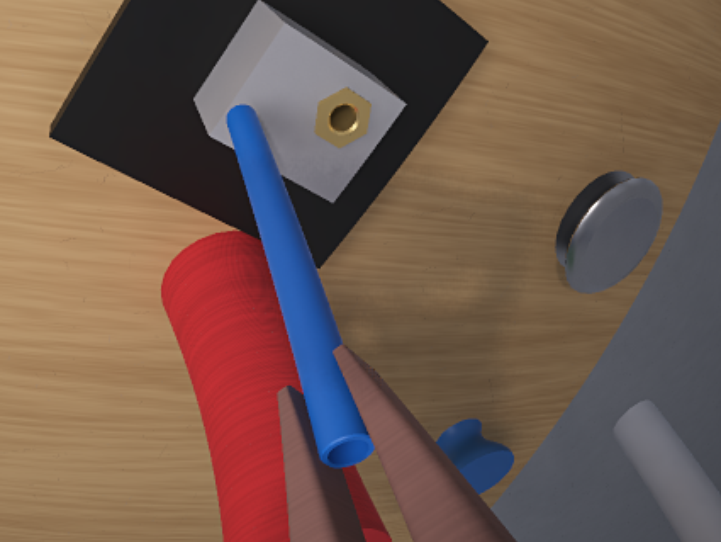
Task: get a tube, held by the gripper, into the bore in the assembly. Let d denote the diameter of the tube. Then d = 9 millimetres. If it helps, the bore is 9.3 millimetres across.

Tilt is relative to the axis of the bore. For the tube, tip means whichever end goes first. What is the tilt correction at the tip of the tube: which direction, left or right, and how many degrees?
Left, 3°

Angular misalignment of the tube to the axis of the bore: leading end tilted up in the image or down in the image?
up

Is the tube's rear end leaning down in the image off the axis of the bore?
yes

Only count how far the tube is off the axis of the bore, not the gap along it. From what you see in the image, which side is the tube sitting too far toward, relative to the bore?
The left

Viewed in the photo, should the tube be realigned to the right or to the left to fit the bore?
Right

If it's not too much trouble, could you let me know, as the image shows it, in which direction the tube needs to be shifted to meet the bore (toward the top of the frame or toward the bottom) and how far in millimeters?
Toward the bottom of the frame, 5 mm

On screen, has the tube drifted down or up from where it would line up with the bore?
Up

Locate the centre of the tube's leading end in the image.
(241, 118)

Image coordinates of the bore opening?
(344, 119)

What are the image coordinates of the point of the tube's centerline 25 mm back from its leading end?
(257, 163)

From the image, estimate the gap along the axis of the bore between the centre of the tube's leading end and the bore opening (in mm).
10

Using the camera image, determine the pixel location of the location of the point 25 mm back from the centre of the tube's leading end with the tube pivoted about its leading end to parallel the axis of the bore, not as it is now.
(263, 158)

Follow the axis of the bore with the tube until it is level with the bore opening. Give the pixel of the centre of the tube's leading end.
(234, 105)
